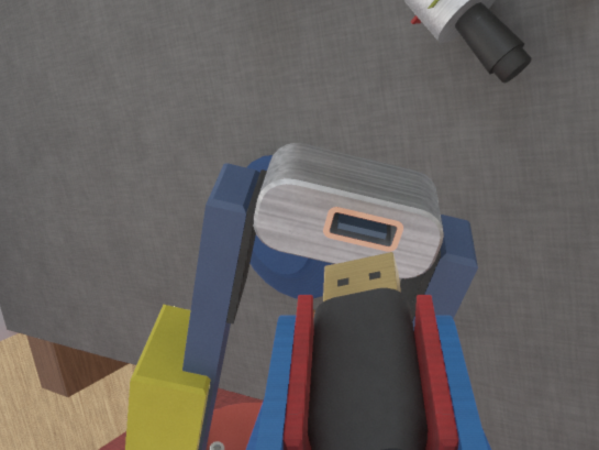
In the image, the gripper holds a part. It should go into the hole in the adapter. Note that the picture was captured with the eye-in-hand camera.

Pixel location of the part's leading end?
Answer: (361, 268)
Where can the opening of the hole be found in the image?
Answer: (363, 229)
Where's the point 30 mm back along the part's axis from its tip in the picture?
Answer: (366, 409)
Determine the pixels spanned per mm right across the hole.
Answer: 5.2
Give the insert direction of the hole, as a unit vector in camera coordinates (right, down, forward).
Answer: [0.05, -0.50, 0.87]
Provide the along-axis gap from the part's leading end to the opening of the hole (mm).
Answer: 14.3 mm
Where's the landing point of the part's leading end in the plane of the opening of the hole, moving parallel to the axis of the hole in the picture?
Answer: (363, 222)
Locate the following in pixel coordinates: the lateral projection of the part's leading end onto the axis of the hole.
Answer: (361, 275)
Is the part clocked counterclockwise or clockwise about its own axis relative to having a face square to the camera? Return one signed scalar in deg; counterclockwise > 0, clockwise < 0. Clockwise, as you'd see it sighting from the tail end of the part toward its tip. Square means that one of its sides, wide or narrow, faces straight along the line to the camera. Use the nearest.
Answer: 12
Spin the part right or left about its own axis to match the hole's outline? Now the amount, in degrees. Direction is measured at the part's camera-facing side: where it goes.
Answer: Right, 29°
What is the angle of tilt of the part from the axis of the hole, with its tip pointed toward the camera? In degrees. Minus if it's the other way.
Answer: -1
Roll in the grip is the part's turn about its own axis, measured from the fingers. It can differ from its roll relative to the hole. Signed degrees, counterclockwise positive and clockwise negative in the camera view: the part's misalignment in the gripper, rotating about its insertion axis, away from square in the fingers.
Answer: 15°
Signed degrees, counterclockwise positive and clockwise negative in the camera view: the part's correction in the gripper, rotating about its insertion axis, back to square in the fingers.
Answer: -15°
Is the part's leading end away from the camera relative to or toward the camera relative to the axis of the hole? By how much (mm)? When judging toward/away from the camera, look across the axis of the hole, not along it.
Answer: Toward, 1.6 mm
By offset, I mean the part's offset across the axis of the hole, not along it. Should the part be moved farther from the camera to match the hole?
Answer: Yes
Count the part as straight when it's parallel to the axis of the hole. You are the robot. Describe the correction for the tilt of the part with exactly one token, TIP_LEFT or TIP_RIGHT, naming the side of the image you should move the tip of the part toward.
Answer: TIP_RIGHT
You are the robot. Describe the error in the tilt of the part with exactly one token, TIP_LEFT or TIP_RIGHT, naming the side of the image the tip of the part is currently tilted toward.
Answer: TIP_LEFT
